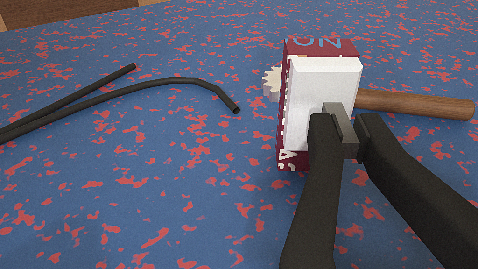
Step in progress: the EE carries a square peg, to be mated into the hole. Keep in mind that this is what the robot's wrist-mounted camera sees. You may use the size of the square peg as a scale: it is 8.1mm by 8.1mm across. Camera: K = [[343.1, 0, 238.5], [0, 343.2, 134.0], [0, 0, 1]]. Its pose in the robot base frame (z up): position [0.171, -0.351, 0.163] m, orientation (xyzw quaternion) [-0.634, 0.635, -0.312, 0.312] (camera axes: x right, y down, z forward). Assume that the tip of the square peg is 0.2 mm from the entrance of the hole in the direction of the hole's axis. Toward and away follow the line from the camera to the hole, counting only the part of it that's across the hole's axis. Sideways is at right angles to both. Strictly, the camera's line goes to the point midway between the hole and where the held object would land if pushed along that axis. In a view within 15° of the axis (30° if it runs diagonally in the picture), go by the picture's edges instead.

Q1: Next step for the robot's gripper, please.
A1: It's lined up and straight, so slide it straight in.
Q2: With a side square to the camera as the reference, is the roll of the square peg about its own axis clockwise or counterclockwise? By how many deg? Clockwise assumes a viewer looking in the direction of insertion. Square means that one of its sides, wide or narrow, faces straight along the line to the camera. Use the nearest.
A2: Clockwise, 26 degrees
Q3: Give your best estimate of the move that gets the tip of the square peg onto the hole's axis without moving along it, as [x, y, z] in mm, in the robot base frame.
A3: [0.0, 0.1, 0.0]
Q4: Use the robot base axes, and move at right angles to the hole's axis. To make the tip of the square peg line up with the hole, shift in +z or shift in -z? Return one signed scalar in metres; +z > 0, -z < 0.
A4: 0.0000
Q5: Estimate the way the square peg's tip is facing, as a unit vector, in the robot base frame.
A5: [1.00, 0.00, 0.00]
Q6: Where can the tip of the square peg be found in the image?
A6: [331, 110]
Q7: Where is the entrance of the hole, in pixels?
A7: [331, 110]
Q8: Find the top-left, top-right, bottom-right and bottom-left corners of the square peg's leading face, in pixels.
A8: [323, 103], [342, 103], [338, 118], [321, 118]
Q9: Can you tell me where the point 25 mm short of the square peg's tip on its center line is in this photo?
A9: [345, 146]
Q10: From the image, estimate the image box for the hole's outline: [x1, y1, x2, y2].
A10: [320, 102, 342, 118]
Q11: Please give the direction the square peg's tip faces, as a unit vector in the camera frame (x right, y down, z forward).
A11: [0.00, -0.61, 0.79]
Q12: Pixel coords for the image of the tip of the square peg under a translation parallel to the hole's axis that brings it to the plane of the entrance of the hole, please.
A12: [331, 110]
